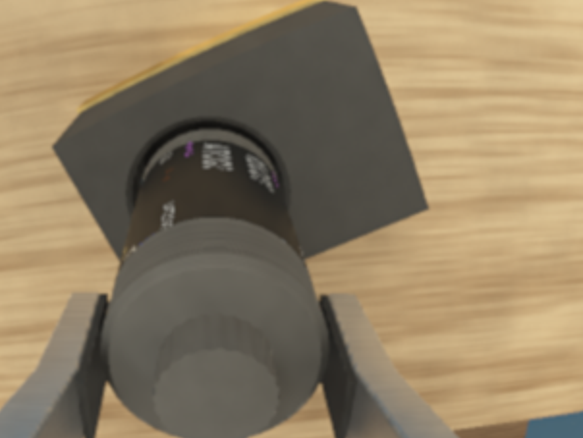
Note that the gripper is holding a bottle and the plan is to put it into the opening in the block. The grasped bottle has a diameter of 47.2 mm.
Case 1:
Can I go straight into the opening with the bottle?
Yes. It's lined up and straight, so guide it straight in.
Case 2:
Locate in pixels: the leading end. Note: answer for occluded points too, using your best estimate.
(209, 194)
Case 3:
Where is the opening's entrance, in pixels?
(208, 196)
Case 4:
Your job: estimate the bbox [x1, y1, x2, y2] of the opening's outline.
[131, 122, 285, 265]
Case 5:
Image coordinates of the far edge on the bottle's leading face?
(211, 251)
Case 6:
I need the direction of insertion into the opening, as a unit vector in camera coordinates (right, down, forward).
[-0.01, -0.53, 0.85]
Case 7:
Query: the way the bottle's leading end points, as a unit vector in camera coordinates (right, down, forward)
[-0.01, -0.53, 0.85]
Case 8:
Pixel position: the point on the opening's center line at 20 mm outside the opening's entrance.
(209, 218)
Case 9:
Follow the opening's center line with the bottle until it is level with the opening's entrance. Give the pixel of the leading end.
(209, 193)
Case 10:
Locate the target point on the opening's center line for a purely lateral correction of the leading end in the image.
(208, 198)
